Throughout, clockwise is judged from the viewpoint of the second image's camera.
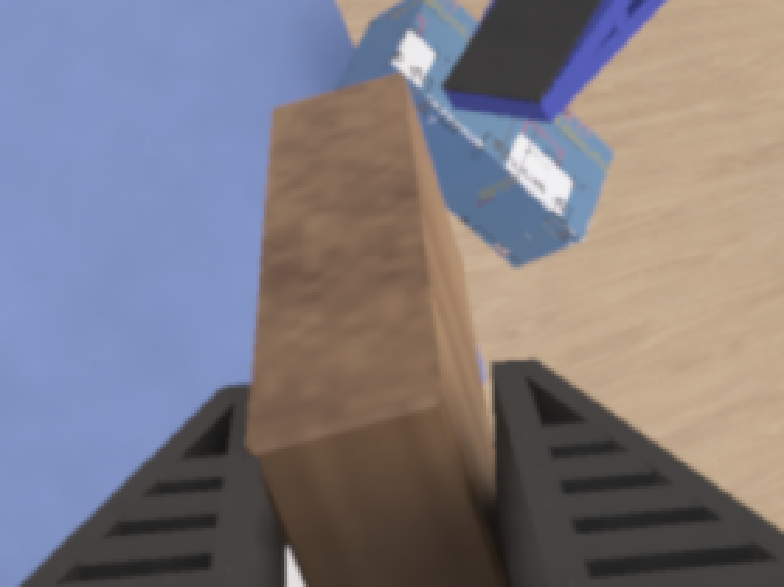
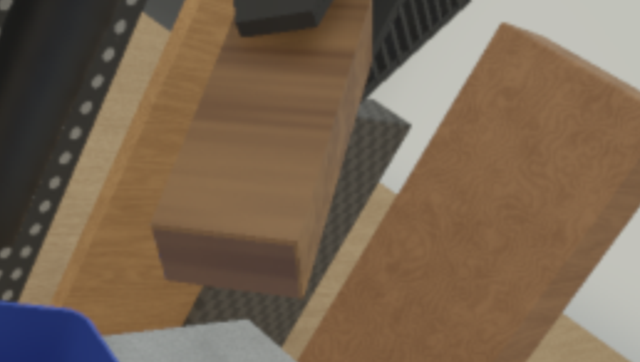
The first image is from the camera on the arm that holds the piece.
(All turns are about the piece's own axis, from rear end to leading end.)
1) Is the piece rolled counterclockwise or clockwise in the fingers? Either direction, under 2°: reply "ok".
Clockwise
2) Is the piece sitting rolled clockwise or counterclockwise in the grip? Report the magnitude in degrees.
12° clockwise
